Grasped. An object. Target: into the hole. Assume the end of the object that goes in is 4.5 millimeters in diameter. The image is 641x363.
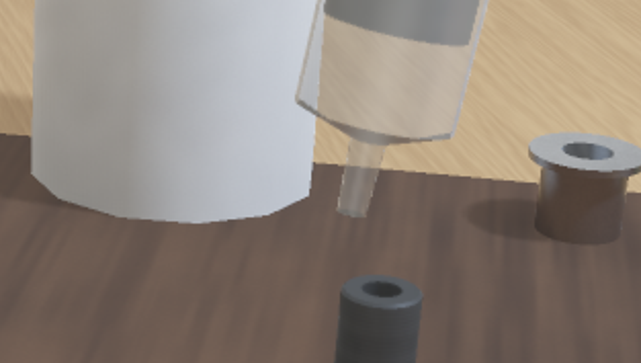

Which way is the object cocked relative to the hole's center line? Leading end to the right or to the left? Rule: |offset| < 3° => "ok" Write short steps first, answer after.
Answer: Leading end at x=351, y=213
20 mm back along its center line: x=388, y=55
If it were straight, that would be at x=365, y=57
The difference has a component of 23.6 px to the right
At about 8.31 px/mm, that's 23.6 / 8.31 = 2.8 mm
Its upper end leans asin(2.8 / 20) = 8° that way, so its leading end points to the left
So: left
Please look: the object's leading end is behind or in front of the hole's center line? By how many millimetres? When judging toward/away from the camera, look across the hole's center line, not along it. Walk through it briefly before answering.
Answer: Leading end at x=351, y=213, hole at x=382, y=289
Gap along the axis ≈ 11.8 mm
Pushed straight in, it lands at x=343, y=300
Its miss has a component of 15.0 px toward the viewer
Scale that way ≈ 3.0 px/mm
Offset = 15.0 / 3.0 = 5.0 mm
So: 5.0 mm in front
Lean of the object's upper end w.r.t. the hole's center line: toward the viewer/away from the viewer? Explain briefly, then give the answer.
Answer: If it were straight, the object would be seen about 70° from end-on
It's seen about 78° from end-on
Its upper end leans 78 - 70 = 8° away from the viewer, so its leading end points toward the viewer
So: away
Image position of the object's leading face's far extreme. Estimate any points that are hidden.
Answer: x=351, y=210
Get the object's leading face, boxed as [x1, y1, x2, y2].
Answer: [336, 208, 365, 217]
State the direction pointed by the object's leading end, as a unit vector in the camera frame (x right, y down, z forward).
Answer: [-0.20, 0.93, 0.30]
